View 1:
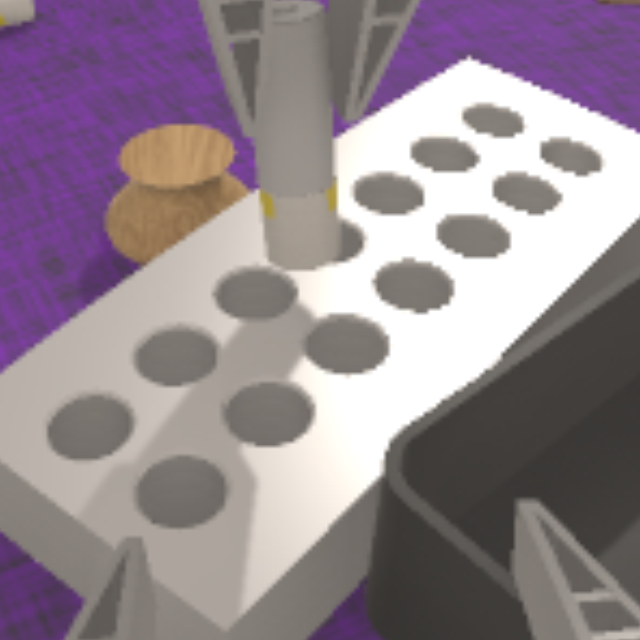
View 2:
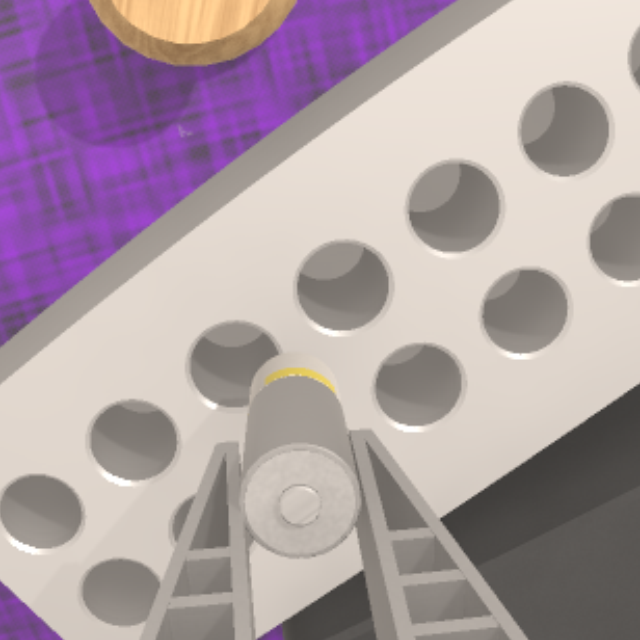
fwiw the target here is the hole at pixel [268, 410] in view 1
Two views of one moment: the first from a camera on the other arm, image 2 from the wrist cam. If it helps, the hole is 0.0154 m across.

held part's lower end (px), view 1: (303, 252)
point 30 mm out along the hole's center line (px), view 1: (267, 284)
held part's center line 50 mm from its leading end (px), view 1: (282, 9)
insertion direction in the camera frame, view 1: [-0.04, 0.53, 0.85]
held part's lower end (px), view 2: (294, 394)
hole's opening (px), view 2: (214, 531)
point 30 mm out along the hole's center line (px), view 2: (215, 627)
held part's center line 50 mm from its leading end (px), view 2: (300, 503)
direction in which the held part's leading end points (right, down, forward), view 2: [-0.01, -0.35, 0.94]
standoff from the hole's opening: 9.5 mm
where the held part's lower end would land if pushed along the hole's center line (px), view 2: (290, 372)
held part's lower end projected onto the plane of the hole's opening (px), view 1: (302, 289)
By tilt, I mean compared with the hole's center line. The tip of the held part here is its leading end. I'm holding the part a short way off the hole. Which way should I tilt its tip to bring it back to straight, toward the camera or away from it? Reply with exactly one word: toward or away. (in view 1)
away
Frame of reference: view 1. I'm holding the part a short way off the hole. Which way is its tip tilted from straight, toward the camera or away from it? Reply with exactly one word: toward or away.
toward
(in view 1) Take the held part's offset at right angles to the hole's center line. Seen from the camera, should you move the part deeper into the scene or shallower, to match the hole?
Shallower
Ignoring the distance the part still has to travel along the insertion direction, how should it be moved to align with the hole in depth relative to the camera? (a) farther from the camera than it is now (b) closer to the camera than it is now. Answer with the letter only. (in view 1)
b
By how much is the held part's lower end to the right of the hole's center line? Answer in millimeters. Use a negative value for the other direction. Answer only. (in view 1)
6.1
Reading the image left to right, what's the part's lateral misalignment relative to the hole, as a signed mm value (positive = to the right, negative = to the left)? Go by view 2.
+15.5 mm
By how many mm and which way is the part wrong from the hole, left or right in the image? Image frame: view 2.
15.5 mm right
